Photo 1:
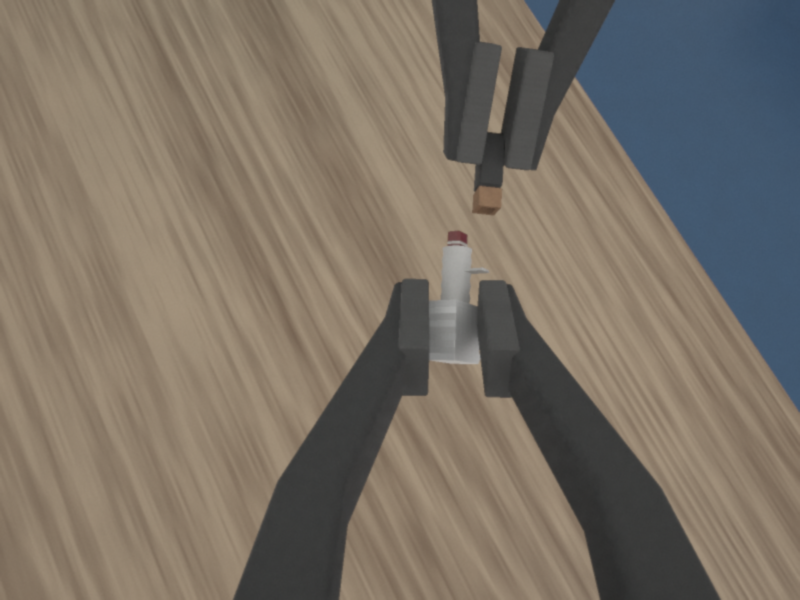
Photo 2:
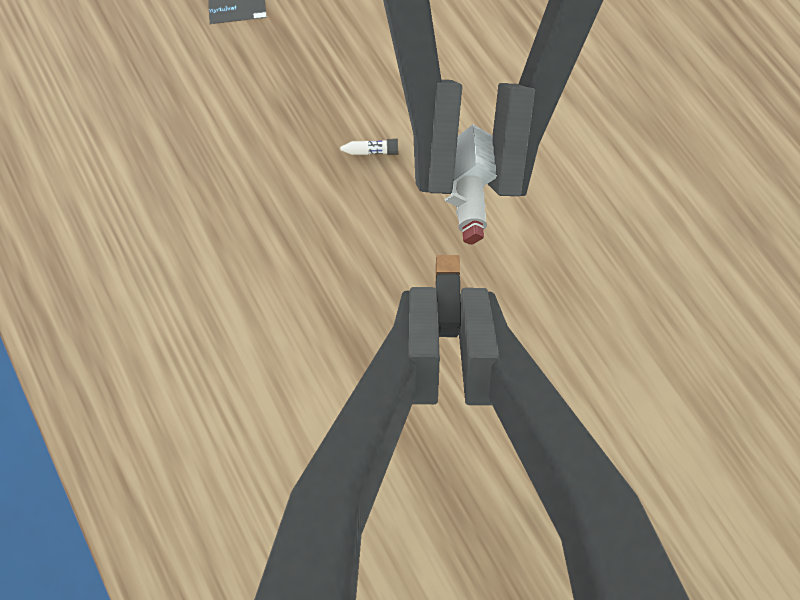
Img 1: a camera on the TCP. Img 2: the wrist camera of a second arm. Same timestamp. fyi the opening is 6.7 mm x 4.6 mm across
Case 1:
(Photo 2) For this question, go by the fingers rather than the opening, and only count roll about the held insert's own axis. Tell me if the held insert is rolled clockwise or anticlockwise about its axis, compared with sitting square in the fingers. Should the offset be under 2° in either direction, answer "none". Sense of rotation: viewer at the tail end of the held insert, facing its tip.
Anticlockwise
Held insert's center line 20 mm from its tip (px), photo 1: (455, 298)
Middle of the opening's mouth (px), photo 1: (486, 210)
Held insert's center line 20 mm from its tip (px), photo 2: (469, 187)
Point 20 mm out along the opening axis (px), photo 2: (446, 209)
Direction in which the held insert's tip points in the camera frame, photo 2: [0.01, 0.90, -0.44]

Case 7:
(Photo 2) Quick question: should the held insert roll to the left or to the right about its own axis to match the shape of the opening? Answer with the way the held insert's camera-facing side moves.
Left

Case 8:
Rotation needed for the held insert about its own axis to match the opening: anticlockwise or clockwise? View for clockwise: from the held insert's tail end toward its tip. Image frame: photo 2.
Clockwise
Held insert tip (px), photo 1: (457, 233)

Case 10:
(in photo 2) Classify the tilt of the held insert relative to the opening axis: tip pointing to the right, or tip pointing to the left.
Right

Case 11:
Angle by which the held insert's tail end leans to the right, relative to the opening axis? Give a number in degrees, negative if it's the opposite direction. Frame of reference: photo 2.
-2
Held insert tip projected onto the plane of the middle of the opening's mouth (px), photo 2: (474, 262)
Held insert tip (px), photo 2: (473, 239)
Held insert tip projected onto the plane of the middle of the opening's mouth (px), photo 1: (459, 207)
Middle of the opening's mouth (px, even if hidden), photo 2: (447, 262)
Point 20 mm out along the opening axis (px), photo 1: (482, 274)

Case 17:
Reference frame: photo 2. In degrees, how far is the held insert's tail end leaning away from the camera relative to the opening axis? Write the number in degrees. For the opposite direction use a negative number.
-1

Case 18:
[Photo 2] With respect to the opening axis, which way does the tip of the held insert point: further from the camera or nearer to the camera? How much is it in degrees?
Further, 1°
